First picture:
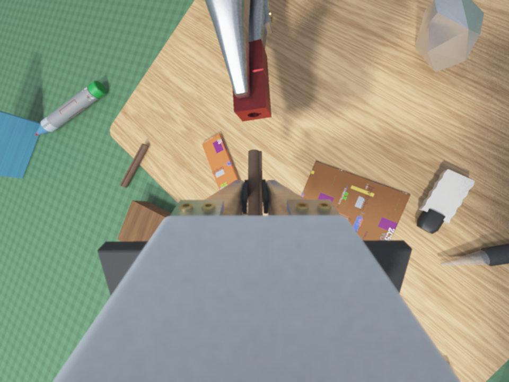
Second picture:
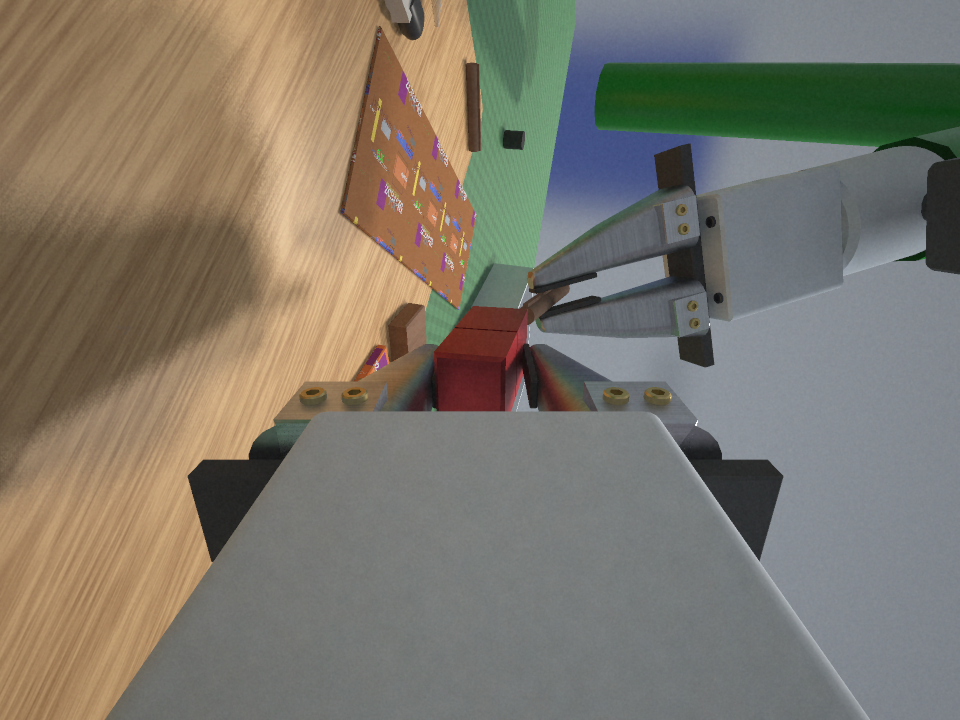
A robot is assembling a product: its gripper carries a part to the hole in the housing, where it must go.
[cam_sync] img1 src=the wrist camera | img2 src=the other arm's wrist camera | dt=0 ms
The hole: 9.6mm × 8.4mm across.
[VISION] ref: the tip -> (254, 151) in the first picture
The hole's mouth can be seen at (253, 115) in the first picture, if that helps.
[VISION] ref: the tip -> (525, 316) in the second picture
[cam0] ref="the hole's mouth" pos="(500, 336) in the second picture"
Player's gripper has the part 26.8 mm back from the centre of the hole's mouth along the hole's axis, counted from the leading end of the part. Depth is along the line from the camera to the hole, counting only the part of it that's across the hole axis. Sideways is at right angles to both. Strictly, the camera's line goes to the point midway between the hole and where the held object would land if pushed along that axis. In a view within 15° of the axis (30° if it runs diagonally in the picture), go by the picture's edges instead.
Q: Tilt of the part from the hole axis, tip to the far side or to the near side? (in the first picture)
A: Far side

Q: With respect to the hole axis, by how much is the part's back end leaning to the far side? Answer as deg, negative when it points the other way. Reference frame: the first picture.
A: -12

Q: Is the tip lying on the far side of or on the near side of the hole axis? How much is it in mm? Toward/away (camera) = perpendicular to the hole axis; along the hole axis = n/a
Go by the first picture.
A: Near side, 5.5 mm

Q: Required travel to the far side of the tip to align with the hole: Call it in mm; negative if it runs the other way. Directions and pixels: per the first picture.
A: 5.5

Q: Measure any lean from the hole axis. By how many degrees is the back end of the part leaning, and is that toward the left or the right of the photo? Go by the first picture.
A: 3°, toward the left.

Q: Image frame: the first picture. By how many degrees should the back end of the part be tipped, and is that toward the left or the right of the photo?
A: 3°, toward the right.

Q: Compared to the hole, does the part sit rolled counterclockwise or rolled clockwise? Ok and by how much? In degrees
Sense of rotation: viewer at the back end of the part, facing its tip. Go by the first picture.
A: Clockwise, 1°

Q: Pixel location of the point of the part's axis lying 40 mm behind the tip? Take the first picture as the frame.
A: (254, 212)

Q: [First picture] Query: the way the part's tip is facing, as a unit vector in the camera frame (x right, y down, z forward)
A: [0.00, -0.96, 0.29]

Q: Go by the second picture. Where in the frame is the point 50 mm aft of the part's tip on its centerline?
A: (560, 289)

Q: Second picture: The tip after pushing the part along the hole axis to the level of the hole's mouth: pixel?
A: (515, 337)

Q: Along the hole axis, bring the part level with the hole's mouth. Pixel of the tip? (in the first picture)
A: (251, 111)
